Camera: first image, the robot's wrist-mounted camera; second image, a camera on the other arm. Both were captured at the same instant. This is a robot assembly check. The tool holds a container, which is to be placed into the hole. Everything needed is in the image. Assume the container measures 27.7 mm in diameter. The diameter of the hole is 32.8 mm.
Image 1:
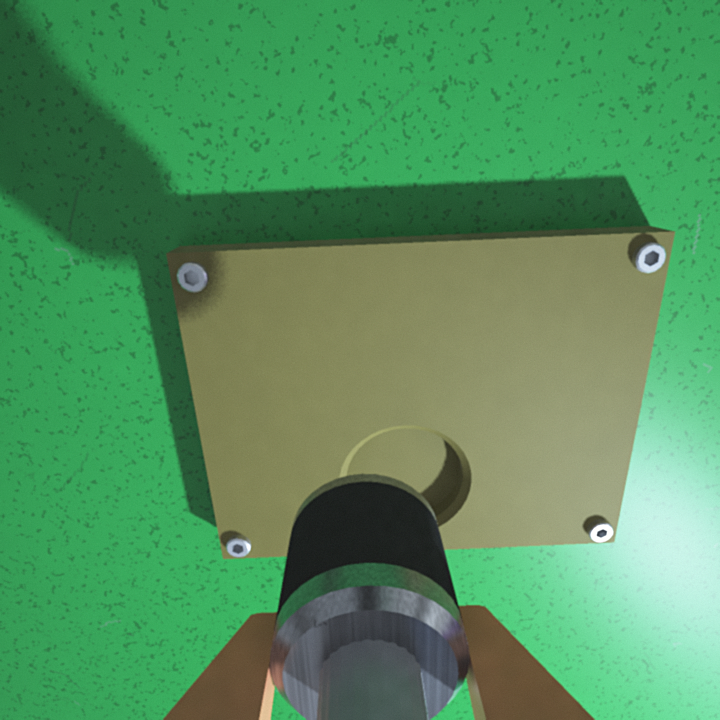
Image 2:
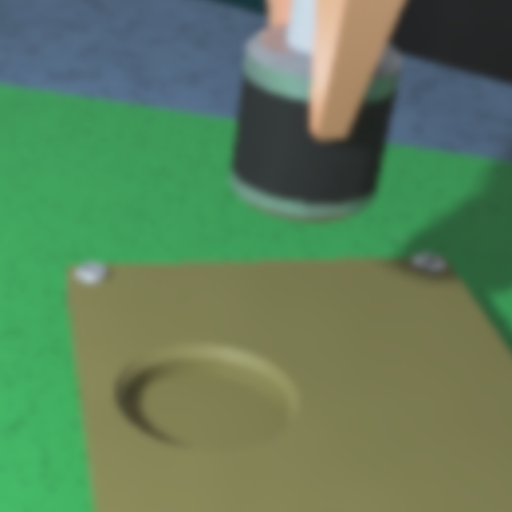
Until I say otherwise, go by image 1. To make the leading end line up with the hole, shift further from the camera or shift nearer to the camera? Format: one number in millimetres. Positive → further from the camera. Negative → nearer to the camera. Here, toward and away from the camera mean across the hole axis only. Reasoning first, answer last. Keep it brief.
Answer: Image 1: leading end at (364, 530), hole at (405, 483)
Image 2: leading end at (300, 194), hole at (205, 394)
Let g be the gap along the axis, d the offset away from image 1's camera, and s the offset to the right in image 1
s ≈ -10.3 mm
In image 1 it looks 7.5 mm out along the axis: 0.6 g + 0.8 d + 0.05 s = 7.5
In image 2 it looks 40.0 mm out along the axis: 0.82 g - 0.16 d - 0.55 s = 40.0
Solving: g = 38.2 mm, d = -18.7 mm
=> 18.7
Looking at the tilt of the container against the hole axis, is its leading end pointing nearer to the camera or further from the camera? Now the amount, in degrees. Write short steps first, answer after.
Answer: If it were straight, the container would be seen about 41° from end-on
It's seen about 39° from end-on
Its tail end leans 41 - 39 = 2° nearer to the camera, so its leading end points further from the camera
=> further, 2°
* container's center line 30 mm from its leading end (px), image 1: (370, 675)
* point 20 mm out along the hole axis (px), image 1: (413, 534)
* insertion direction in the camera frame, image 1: [-0.02, -0.38, 0.93]
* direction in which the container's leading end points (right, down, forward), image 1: [-0.02, -0.33, 0.94]
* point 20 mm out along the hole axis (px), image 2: (212, 308)
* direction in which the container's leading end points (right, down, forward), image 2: [-0.03, 0.87, 0.50]
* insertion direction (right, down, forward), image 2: [0.02, 0.87, 0.49]
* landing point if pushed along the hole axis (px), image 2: (281, 359)
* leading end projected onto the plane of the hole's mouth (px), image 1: (361, 429)
